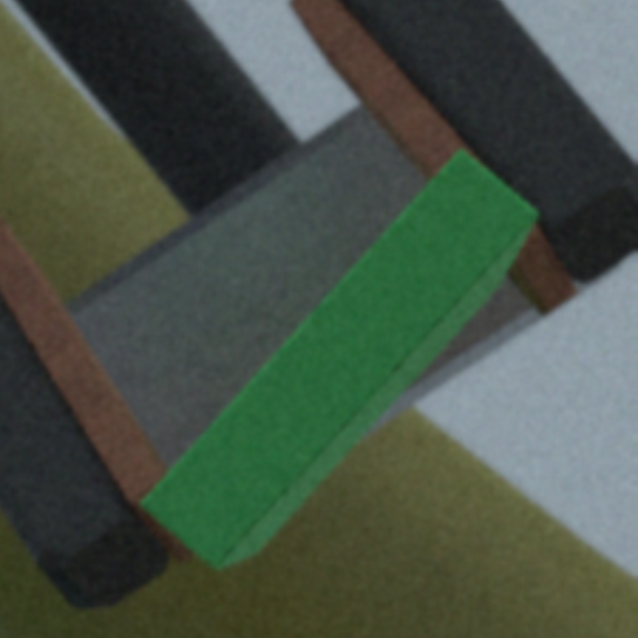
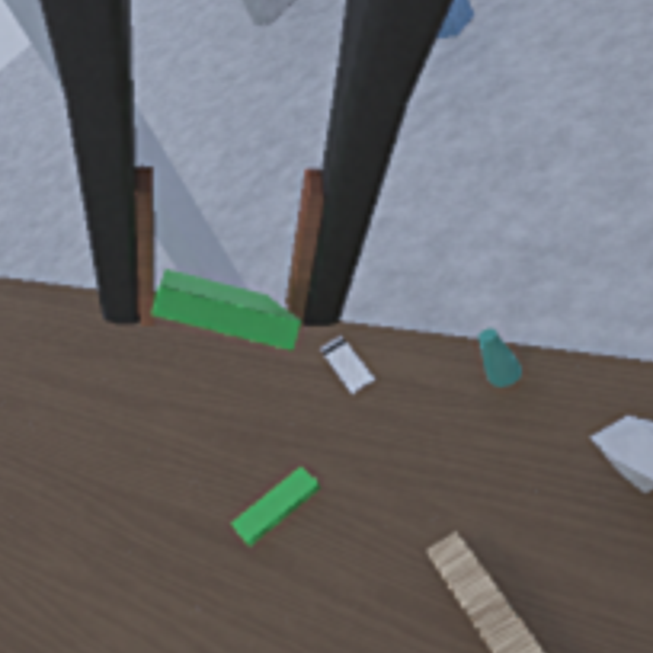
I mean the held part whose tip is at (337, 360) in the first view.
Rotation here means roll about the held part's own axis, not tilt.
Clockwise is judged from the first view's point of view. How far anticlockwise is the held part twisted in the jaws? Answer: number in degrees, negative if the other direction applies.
14
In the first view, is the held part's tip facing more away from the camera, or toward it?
Toward
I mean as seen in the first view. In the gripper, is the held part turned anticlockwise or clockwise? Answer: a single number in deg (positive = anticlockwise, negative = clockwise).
14
